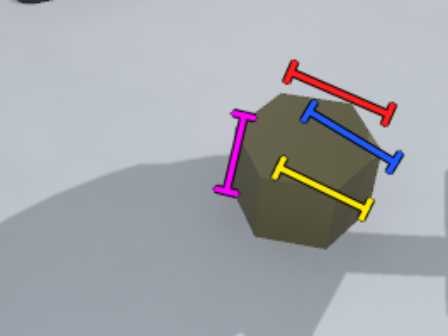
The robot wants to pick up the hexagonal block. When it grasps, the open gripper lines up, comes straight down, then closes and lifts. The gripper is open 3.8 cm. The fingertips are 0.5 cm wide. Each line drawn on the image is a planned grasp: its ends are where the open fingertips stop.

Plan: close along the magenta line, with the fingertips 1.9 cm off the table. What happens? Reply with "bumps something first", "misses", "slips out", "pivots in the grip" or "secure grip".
slips out
